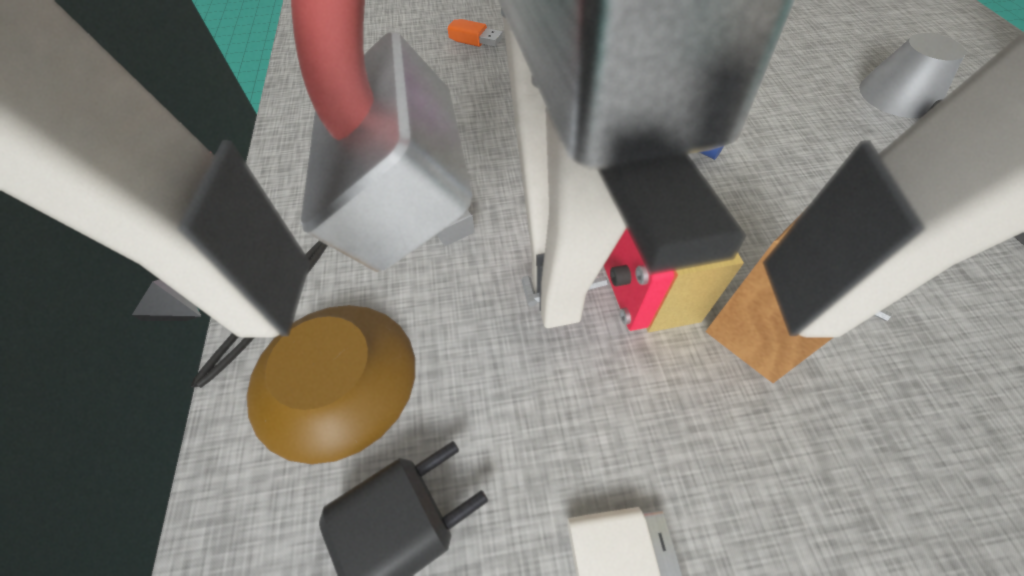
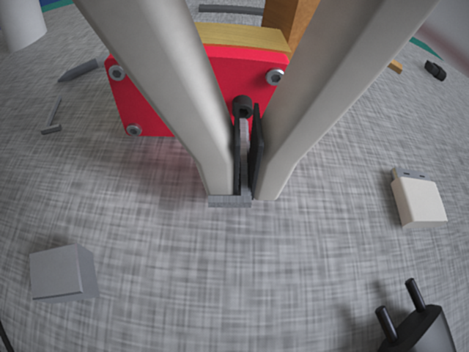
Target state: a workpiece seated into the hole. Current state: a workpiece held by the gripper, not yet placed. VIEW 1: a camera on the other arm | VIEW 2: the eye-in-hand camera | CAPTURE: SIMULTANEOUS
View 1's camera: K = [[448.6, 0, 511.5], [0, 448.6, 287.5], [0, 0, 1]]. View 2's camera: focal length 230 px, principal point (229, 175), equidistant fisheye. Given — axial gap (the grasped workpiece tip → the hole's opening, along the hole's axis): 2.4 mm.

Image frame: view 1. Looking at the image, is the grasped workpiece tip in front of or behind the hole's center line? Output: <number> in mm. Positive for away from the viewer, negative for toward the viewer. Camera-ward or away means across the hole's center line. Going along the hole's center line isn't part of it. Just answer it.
1.6
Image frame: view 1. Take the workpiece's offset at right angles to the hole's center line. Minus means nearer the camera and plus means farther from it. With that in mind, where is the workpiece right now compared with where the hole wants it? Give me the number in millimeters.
+1.6 mm
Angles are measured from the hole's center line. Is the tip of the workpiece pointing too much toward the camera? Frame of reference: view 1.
Yes
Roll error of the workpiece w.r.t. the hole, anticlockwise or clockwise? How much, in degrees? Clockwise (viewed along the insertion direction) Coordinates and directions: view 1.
Anticlockwise, 5°
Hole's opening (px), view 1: (613, 277)
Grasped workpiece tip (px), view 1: (606, 280)
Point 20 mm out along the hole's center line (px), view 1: (563, 285)
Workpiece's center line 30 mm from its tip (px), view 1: (533, 299)
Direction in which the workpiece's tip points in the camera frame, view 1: [0.97, -0.24, -0.01]
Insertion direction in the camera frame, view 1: [0.98, -0.18, 0.09]
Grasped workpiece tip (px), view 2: (242, 120)
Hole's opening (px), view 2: (242, 112)
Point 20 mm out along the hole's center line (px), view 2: (245, 155)
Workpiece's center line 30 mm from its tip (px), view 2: (244, 199)
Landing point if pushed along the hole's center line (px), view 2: (242, 116)
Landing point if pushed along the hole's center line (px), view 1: (612, 279)
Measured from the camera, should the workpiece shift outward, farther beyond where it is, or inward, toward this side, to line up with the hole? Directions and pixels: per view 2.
Inward
